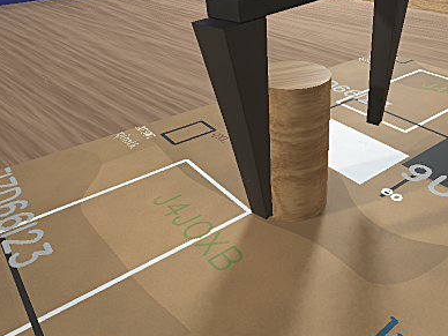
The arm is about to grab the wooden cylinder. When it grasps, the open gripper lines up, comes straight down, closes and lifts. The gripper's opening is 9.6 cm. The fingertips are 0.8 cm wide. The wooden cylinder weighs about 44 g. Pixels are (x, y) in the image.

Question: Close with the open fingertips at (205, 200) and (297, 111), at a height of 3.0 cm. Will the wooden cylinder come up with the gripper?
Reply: No.
